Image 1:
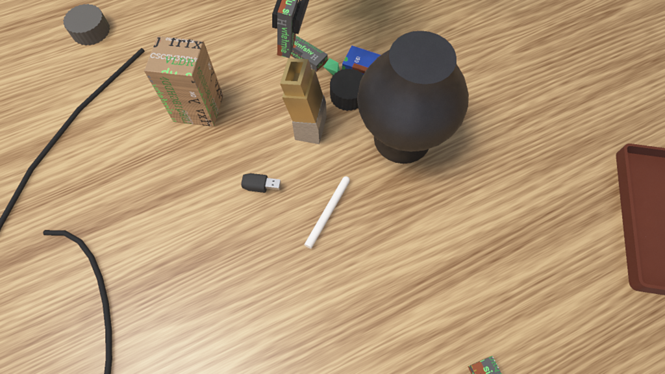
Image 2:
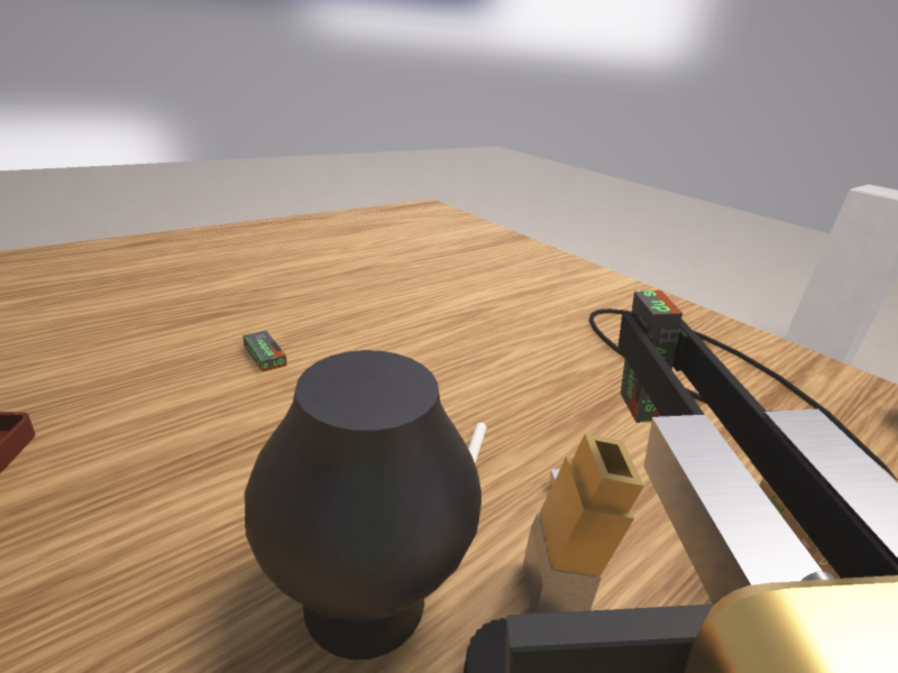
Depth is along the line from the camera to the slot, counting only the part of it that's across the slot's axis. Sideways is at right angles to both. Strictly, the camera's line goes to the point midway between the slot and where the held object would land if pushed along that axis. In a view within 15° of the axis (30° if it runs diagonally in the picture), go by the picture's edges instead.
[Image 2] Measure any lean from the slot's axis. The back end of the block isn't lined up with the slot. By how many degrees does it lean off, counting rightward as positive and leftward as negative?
-14°
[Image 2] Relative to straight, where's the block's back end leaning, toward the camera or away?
It's leaning toward the camera.
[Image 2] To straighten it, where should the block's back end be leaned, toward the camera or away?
It should be leaned away from the camera.
